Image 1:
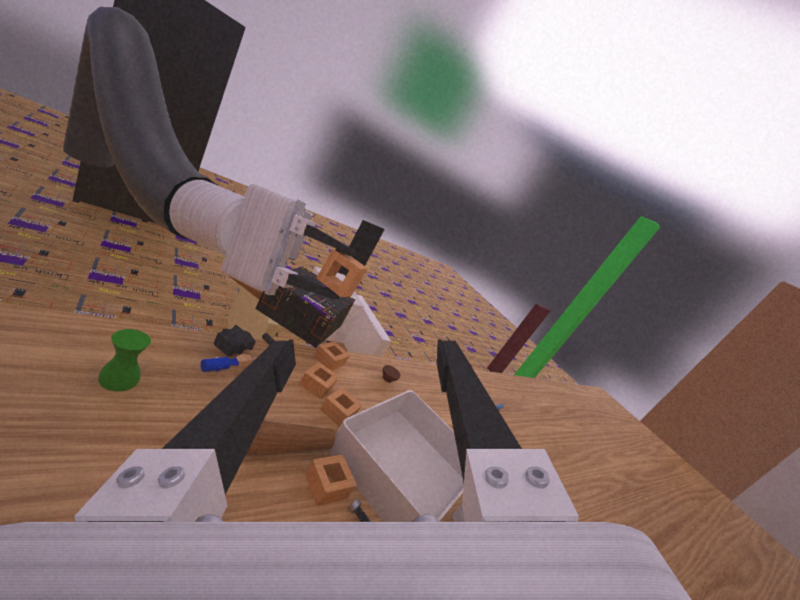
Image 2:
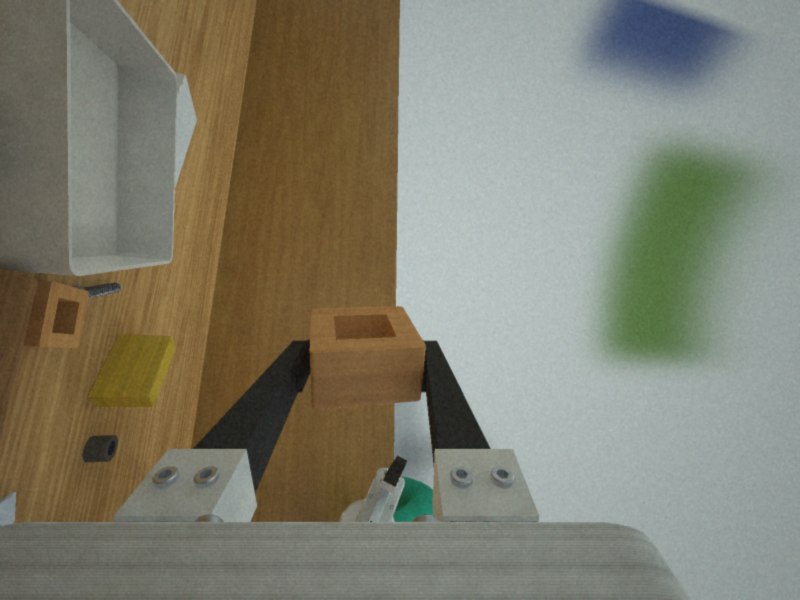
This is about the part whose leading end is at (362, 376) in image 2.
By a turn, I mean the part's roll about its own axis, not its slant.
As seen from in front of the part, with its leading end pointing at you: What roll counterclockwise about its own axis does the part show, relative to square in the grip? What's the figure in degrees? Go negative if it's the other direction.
-12

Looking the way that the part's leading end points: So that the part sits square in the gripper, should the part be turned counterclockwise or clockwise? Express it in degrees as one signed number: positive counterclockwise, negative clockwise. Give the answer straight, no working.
-12

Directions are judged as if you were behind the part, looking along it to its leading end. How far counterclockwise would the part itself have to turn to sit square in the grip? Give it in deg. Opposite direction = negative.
-12

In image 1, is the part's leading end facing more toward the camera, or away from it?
toward

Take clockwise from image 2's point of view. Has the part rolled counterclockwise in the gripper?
yes
